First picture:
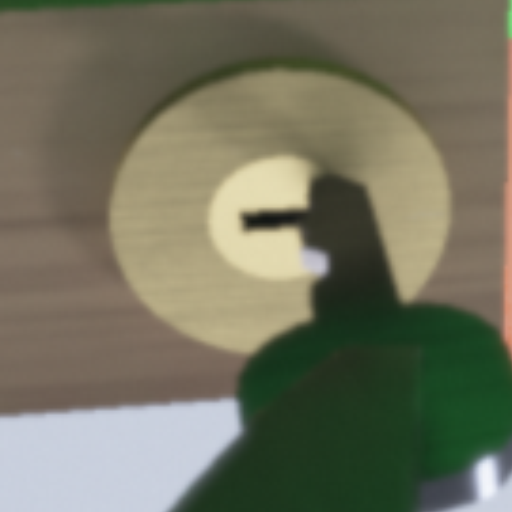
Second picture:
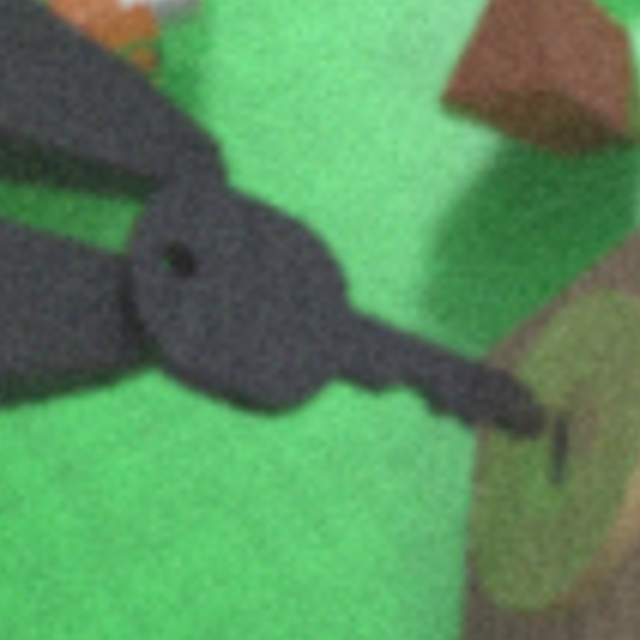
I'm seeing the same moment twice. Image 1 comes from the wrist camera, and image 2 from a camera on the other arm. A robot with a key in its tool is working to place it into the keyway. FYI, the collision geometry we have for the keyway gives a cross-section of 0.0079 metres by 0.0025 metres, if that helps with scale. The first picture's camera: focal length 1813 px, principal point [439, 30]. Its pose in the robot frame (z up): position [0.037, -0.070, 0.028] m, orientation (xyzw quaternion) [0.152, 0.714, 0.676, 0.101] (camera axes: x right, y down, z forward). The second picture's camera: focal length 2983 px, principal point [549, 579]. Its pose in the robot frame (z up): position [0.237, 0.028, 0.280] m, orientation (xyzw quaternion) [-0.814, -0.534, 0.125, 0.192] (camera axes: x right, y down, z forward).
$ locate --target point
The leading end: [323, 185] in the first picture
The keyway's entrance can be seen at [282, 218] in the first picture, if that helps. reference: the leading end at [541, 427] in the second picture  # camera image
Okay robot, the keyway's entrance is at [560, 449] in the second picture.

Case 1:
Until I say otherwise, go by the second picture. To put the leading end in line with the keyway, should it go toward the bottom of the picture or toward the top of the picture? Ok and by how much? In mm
down, 1.4 mm
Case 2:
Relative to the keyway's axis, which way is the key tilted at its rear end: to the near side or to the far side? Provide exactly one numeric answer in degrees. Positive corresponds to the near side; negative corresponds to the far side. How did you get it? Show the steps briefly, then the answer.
Leading end at [541, 427]
30 mm back along its center line: [264, 309]
If it were straight, that would be at [262, 328]
The difference has a component of 5.5 px to the far side
At about 3.79 px/mm, that's 5.5 / 3.79 = 1.5 mm
Its rear end leans asin(1.5 / 30) = 3° that way, so its leading end points to the near side
Answer: -3
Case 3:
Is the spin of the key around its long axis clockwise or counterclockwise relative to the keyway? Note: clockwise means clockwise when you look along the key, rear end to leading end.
counterclockwise
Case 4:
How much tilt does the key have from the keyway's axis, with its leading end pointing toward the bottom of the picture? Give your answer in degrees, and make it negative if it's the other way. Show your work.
Leading end at [541, 427]
30 mm back along its center line: [264, 309]
If it were straight, that would be at [262, 328]
The difference has a component of 18.4 px toward the top of the picture
At about 10.92 px/mm, that's 18.4 / 10.92 = 1.7 mm
Its rear end leans asin(1.7 / 30) = 3° that way, so its leading end points toward the bottom of the picture
Answer: 3
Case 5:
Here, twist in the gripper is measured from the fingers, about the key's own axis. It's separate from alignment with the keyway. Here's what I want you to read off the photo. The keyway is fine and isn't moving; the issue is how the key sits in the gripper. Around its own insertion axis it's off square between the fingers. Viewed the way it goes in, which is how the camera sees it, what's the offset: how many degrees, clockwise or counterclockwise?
6 degrees counterclockwise
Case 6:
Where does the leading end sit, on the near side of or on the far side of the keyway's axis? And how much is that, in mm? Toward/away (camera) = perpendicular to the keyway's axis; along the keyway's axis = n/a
far side, 5.2 mm
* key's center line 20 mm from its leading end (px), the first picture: [355, 310]
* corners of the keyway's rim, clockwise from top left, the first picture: [239, 210], [323, 204], [324, 227], [240, 232]
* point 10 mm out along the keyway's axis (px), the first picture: [287, 281]
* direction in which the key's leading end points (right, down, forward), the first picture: [-0.19, -0.45, 0.87]
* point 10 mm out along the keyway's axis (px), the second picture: [469, 417]
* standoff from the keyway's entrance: 0.2 mm
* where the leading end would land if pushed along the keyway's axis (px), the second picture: [542, 428]
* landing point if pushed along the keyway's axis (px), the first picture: [323, 183]
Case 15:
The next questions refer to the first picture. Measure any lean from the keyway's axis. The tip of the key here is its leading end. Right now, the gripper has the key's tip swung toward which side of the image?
Left
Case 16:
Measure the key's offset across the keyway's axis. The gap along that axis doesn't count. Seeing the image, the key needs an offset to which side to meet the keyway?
The left
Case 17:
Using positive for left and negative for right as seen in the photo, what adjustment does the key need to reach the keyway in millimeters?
+4.1 mm
